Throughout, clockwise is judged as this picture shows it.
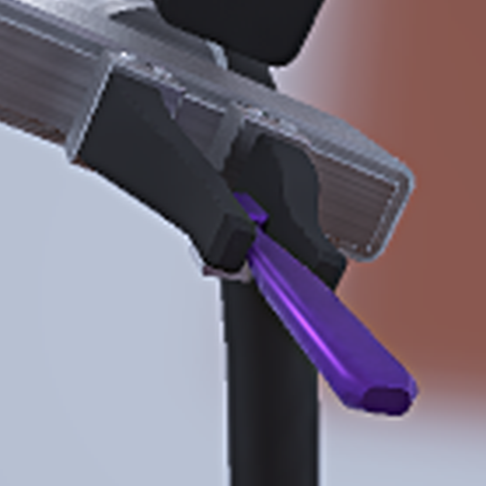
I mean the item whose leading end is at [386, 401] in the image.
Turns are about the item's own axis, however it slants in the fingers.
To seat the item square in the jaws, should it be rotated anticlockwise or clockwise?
clockwise
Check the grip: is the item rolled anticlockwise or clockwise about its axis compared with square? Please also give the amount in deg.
anticlockwise, 13°
